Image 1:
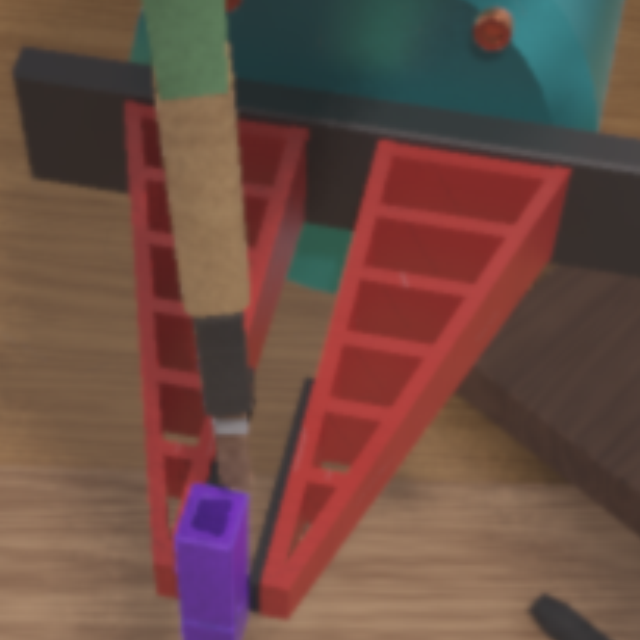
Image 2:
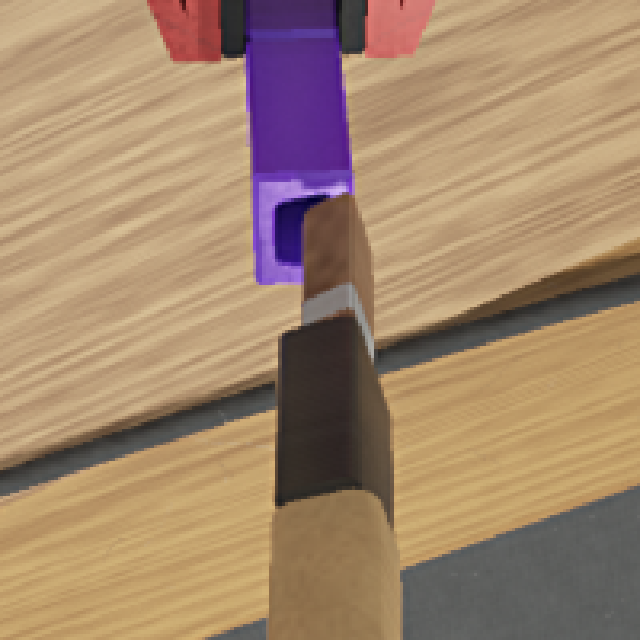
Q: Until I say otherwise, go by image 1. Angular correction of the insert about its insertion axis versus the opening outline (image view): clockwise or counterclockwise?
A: clockwise
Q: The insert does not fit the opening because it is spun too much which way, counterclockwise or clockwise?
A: counterclockwise
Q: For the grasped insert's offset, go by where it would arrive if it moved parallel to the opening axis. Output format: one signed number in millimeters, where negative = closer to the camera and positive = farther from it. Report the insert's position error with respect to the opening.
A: 2.4
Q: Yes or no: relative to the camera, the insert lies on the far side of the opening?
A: Yes
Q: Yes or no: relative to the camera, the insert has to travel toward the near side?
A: Yes
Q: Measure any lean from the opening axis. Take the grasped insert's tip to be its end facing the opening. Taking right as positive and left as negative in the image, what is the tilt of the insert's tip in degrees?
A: 4°
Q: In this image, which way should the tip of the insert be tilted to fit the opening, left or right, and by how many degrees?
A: Left, 4 degrees
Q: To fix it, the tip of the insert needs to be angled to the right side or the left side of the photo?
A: It needs to be angled to the left side.
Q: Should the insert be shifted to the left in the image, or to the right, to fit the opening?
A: It should be shifted to the left.
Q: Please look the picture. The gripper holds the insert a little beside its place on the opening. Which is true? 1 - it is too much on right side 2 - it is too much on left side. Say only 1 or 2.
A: 1
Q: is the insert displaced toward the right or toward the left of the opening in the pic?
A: toward the right
